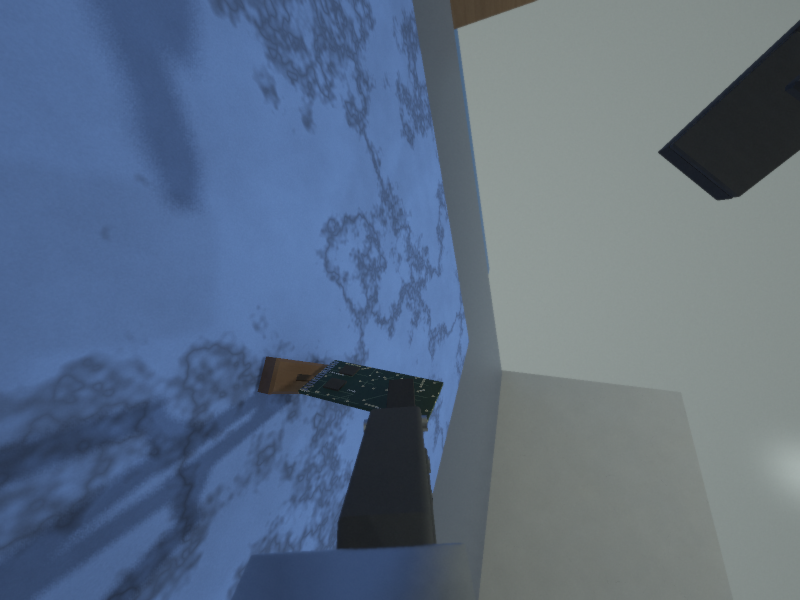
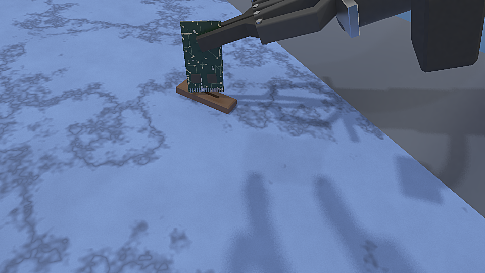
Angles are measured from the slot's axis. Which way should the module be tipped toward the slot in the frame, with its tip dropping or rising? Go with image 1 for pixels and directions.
dropping
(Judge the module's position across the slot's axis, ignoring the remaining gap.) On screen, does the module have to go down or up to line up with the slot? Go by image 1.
Down
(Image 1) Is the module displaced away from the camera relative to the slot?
No
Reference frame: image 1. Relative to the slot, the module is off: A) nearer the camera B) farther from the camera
A
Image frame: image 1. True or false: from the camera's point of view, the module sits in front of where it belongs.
True
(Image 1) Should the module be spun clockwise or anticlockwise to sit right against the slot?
clockwise
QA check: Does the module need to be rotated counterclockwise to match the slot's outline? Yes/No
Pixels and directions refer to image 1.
No
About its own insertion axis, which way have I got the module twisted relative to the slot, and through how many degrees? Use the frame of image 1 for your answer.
Counterclockwise, through 31 degrees.
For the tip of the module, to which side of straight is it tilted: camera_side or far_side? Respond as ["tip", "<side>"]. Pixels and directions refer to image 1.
["tip", "camera_side"]
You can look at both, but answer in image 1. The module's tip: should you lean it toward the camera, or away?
away
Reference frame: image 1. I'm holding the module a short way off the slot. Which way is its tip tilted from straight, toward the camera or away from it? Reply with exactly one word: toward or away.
toward
